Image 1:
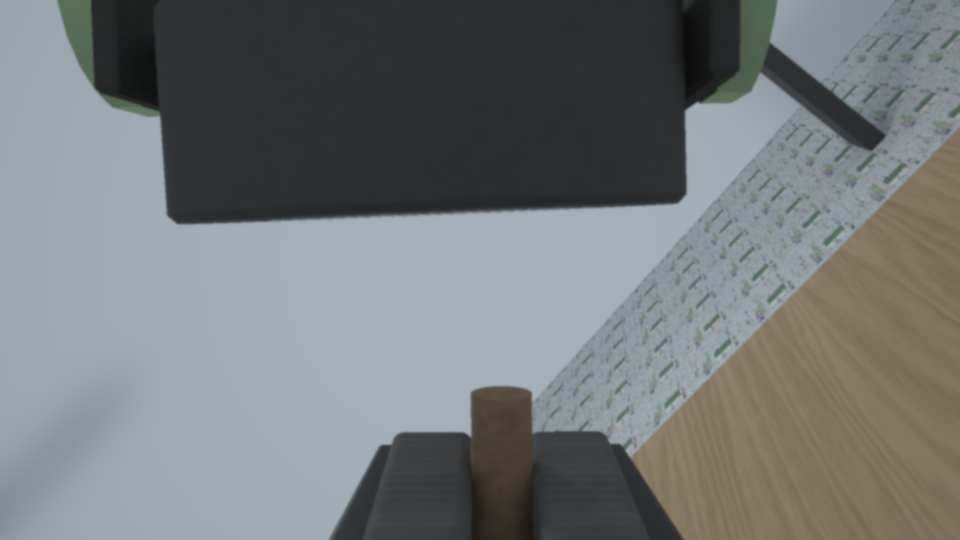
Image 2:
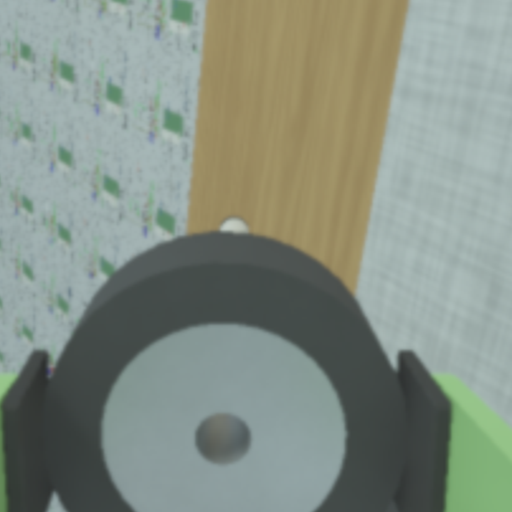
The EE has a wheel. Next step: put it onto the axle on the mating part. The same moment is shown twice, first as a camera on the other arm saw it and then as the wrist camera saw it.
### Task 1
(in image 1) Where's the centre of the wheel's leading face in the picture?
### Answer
(432, 214)
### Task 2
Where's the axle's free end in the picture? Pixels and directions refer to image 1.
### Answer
(501, 392)
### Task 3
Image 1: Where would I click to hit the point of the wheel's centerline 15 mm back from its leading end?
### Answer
(425, 57)
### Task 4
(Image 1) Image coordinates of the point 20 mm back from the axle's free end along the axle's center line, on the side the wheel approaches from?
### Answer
(499, 168)
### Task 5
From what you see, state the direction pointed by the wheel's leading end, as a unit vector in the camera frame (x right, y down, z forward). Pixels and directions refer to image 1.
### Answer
[0.04, 1.00, 0.06]
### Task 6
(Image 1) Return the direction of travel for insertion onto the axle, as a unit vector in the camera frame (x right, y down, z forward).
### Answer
[0.01, 1.00, 0.06]
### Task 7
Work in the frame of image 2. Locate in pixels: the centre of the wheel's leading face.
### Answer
(223, 380)
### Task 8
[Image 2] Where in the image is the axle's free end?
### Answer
(259, 370)
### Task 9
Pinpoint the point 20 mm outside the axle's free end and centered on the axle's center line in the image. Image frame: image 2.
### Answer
(269, 427)
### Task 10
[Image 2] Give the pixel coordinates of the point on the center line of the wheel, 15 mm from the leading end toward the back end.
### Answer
(223, 430)
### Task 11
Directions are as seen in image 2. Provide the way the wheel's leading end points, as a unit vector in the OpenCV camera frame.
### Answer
[0.03, -0.20, 0.98]
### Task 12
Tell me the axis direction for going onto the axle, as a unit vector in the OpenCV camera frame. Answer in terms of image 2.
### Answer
[0.00, -0.19, 0.98]
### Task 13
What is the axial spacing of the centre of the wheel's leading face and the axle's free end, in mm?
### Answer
16.1 mm
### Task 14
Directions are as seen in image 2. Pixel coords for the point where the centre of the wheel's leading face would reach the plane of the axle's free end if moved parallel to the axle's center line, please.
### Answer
(220, 340)
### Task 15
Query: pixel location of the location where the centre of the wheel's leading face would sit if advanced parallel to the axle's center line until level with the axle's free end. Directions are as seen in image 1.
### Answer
(434, 378)
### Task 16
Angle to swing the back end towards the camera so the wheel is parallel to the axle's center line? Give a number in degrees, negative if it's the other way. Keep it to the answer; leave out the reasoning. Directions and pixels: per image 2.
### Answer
0
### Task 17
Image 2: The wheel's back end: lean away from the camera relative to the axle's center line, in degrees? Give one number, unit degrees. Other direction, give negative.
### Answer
0
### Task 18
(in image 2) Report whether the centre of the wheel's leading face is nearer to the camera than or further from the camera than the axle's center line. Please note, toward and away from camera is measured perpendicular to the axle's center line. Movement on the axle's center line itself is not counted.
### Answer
nearer
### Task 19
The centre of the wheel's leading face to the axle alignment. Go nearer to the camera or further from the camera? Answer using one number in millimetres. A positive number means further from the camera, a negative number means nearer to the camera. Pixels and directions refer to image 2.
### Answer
6.5
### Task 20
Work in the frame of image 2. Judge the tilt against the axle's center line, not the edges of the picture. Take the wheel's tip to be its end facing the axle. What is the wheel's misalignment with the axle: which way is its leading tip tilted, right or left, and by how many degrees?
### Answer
Right, 2 degrees
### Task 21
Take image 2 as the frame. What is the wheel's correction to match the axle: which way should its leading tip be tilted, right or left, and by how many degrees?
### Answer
Left, 2 degrees
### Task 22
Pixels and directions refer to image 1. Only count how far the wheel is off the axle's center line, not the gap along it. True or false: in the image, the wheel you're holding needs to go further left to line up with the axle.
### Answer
False
